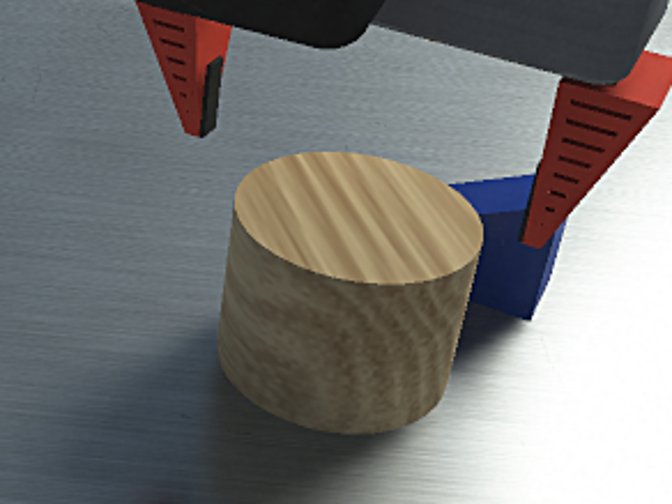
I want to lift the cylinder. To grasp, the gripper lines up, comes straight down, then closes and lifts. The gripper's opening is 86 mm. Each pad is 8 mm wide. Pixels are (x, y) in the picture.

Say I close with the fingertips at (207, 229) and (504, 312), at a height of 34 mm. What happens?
It's held firmly, and lifts cleanly.
